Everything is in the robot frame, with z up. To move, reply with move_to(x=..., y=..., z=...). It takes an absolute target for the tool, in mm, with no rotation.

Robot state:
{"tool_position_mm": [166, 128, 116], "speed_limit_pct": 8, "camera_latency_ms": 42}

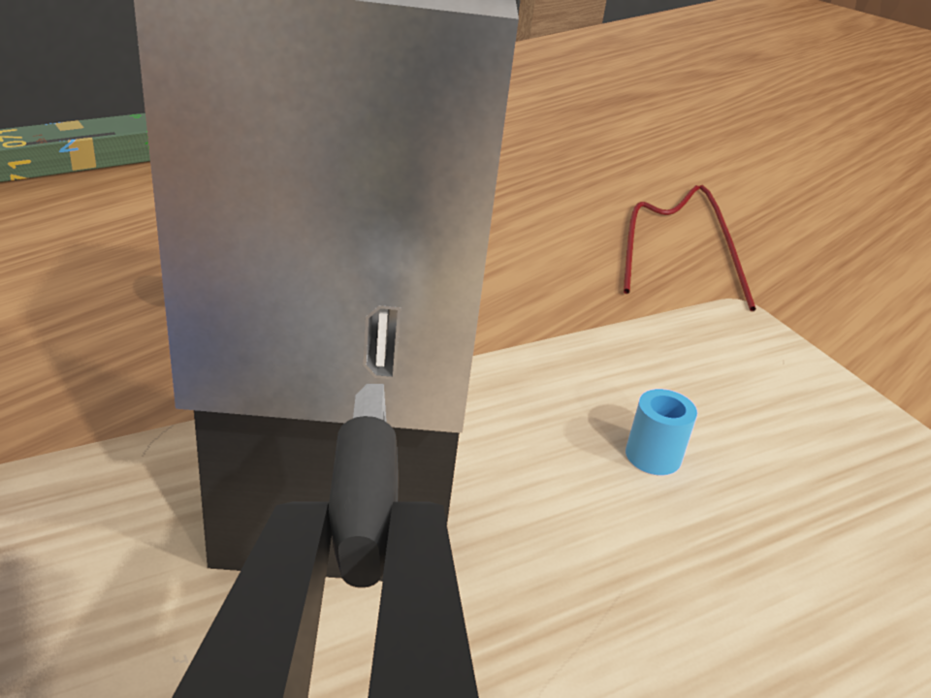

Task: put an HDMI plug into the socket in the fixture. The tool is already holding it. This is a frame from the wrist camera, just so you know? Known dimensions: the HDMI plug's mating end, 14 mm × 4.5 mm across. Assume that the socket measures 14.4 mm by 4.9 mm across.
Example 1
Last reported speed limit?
8%
